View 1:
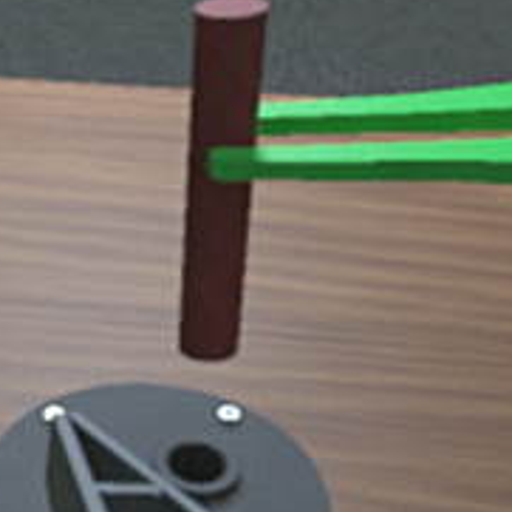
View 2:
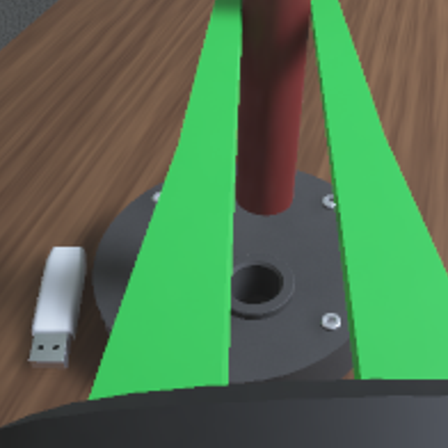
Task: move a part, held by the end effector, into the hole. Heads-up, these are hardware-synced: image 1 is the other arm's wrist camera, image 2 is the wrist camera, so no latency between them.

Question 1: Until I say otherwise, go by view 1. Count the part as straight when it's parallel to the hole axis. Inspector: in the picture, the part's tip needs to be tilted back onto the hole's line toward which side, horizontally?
Left
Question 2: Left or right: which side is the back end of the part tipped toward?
Left
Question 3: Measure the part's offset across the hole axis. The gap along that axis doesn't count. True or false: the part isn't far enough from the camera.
False
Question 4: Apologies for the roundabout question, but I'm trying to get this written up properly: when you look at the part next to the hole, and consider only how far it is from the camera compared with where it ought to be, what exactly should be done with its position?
Move it closer to the camera
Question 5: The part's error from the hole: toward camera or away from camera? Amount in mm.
Away from camera, 4.4 mm.
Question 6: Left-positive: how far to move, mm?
-2.1 mm
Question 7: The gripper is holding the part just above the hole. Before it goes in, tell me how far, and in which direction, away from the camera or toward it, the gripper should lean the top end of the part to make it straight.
4 degrees, toward the camera
